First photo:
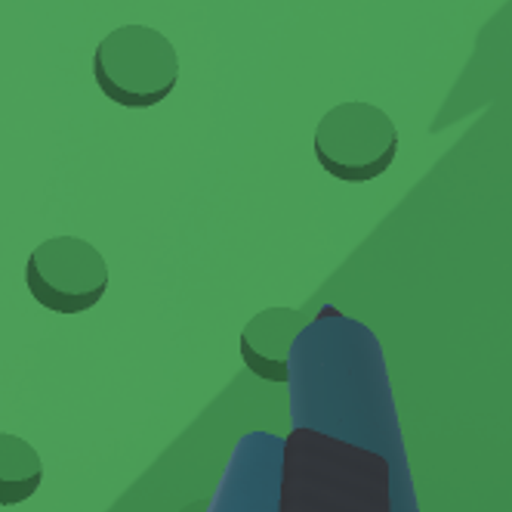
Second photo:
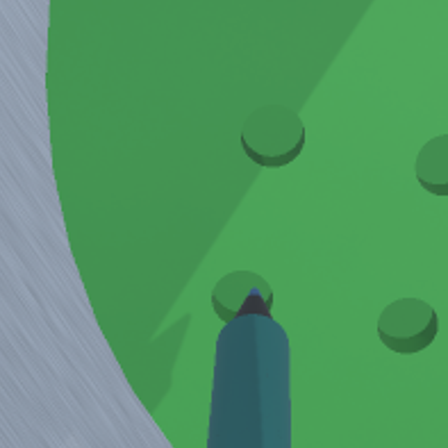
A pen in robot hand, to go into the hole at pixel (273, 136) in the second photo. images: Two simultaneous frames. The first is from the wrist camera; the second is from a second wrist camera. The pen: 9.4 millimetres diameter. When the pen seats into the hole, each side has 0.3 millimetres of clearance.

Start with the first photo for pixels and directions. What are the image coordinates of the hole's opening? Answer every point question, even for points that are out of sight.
(280, 344)

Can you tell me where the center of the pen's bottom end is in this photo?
(327, 307)

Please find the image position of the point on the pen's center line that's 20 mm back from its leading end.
(337, 372)

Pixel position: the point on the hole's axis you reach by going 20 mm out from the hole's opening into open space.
(276, 413)

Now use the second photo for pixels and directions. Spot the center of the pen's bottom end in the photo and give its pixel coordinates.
(254, 290)

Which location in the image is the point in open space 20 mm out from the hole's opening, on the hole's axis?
(276, 171)

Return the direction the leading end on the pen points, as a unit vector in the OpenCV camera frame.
[0.05, -0.43, 0.90]

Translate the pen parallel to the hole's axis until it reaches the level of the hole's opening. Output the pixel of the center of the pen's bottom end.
(252, 232)

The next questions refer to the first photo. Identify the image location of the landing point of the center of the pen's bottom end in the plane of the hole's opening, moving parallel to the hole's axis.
(325, 229)

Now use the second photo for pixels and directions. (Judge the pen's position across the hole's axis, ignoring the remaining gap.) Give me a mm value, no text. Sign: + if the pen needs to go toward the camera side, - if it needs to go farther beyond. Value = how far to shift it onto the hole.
15.4

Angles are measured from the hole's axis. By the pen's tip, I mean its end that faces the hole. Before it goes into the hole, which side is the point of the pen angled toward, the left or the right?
It's angled toward the right.

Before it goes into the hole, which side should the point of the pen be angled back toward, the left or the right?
It should be angled back toward the left.

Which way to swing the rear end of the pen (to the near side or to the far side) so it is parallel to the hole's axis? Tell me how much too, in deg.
Near side, 4 degrees

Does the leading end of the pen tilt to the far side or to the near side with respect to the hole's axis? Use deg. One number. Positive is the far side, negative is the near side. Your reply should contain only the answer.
-4

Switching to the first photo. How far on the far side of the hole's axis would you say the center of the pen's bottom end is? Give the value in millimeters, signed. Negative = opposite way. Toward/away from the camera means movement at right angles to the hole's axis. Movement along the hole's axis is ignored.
-15.0

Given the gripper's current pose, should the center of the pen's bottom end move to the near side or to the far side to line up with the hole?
Far side
